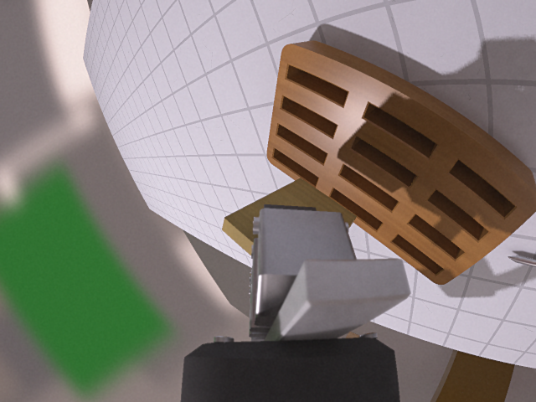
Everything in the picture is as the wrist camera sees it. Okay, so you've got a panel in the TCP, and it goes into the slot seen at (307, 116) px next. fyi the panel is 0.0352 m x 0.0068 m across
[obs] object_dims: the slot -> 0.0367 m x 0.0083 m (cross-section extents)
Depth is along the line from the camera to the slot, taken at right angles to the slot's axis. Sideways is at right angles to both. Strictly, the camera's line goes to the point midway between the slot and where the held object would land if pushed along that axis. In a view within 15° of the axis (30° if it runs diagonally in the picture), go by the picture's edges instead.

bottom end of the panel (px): (325, 201)
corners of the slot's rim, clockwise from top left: (282, 96), (336, 125), (332, 137), (280, 108)
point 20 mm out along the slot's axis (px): (284, 128)
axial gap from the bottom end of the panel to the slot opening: 24.0 mm
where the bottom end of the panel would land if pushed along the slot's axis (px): (347, 178)
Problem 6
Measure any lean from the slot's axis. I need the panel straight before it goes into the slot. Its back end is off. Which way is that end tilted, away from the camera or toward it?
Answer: Toward the camera.
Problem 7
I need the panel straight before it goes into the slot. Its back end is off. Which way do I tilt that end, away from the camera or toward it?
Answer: Away from the camera.
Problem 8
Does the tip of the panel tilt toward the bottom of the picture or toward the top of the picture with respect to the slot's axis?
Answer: down
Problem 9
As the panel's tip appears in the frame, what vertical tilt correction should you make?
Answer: Tip tilted up
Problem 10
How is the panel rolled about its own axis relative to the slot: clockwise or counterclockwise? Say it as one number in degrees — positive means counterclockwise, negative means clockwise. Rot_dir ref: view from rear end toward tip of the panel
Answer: 2
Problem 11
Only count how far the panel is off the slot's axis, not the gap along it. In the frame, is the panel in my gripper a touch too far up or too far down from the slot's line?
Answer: down
